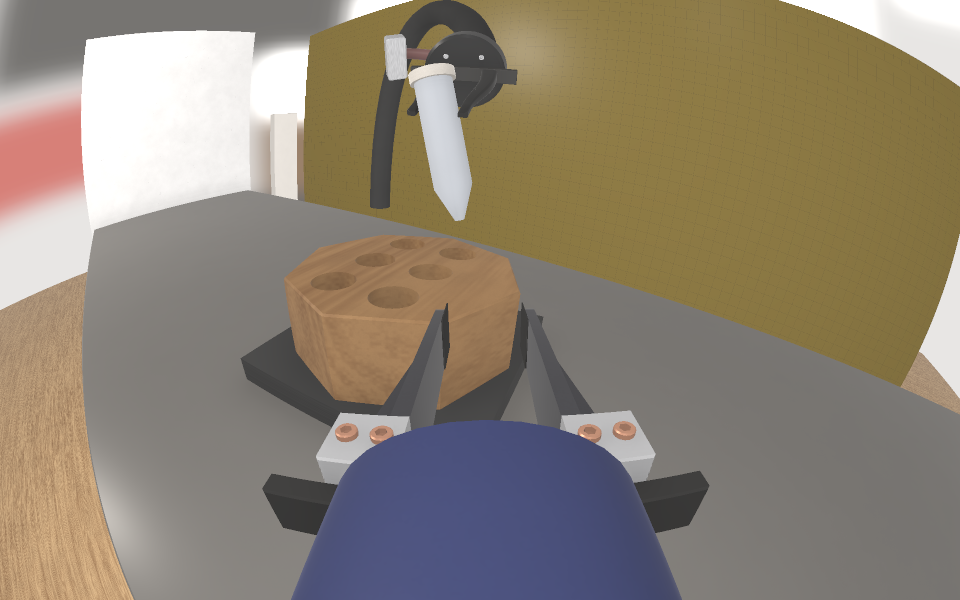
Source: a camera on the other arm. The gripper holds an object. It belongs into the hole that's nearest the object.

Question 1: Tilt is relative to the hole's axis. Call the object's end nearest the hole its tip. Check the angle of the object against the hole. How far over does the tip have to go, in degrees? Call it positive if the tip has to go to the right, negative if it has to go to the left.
-15°

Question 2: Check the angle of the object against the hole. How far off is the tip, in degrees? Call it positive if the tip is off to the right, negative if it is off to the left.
+15°

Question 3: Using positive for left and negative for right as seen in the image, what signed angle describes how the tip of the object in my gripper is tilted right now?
-15°

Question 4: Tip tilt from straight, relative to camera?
6° toward the camera.
